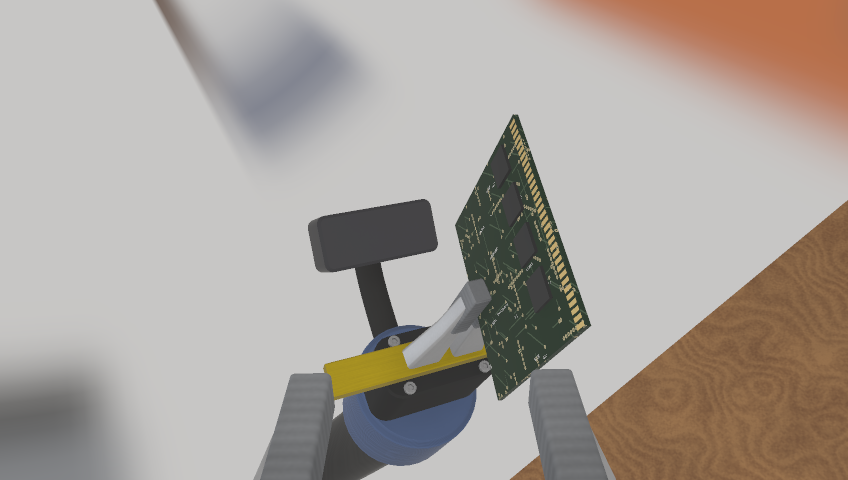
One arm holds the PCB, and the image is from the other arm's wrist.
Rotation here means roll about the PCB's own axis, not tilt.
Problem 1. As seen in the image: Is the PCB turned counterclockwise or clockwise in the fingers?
Clockwise

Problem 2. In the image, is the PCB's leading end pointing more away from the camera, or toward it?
Toward

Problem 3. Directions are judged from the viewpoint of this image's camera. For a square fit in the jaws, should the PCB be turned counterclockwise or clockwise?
Counterclockwise
